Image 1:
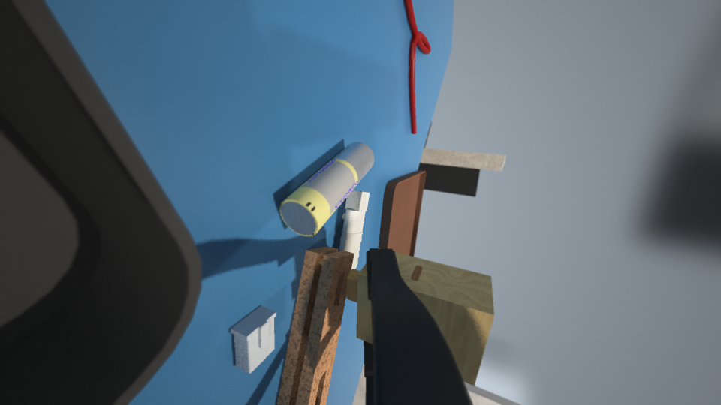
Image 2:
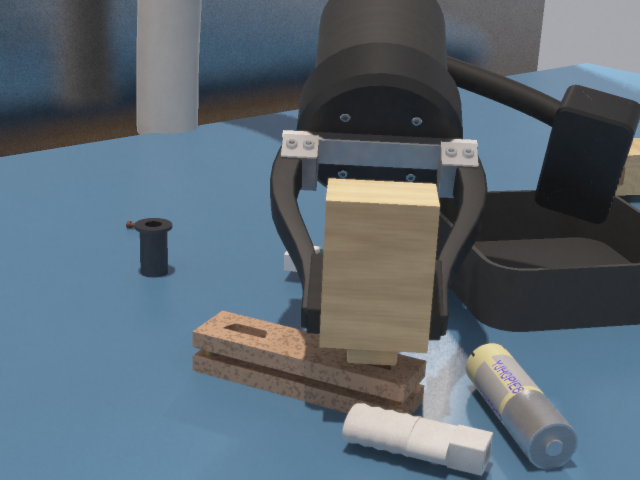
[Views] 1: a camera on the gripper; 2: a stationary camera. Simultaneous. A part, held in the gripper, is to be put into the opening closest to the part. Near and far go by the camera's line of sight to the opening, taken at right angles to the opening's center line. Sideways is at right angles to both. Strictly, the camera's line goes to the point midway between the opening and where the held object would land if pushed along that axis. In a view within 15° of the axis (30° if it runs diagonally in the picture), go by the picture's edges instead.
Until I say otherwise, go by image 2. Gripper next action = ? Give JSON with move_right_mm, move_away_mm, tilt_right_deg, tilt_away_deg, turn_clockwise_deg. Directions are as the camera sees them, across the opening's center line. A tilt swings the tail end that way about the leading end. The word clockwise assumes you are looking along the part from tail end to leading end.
{"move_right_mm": -0.3, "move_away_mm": 6.4, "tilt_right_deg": 0, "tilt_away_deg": 0, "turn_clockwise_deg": 23}
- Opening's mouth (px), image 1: (339, 290)
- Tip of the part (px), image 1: (349, 285)
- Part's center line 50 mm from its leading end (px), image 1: (432, 312)
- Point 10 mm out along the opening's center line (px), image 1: (354, 295)
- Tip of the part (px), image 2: (371, 360)
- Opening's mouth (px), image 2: (370, 361)
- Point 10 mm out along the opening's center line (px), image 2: (372, 339)
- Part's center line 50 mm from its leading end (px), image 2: (378, 249)
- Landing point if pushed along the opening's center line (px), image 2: (371, 368)
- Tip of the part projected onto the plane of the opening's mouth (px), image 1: (344, 283)

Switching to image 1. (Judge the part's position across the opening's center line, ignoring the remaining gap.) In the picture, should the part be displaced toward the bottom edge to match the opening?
Yes

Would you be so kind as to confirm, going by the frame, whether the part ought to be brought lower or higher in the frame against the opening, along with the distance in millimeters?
Lower, 4.5 mm
